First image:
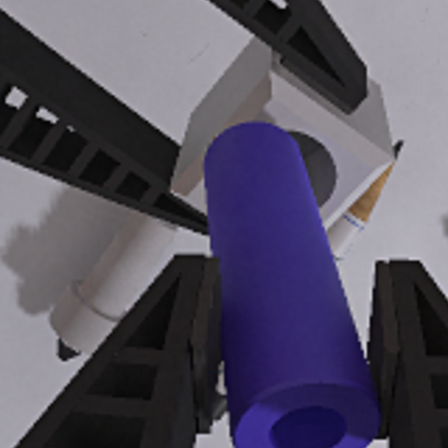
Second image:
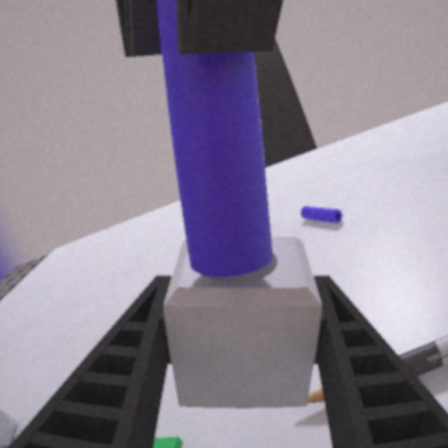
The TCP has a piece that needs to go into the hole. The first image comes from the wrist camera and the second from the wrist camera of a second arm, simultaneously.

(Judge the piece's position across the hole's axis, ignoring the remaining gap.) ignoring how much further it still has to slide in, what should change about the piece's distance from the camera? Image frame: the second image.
make it farther
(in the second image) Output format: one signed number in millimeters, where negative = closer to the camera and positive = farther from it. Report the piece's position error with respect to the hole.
-6.2
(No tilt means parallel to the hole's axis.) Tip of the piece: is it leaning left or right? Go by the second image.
Right.
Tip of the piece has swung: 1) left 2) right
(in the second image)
2
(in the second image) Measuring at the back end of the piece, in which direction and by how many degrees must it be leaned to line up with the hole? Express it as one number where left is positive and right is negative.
-6°
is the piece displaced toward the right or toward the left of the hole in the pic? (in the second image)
toward the left
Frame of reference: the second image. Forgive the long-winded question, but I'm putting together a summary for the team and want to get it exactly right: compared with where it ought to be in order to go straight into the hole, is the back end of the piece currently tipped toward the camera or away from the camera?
Away
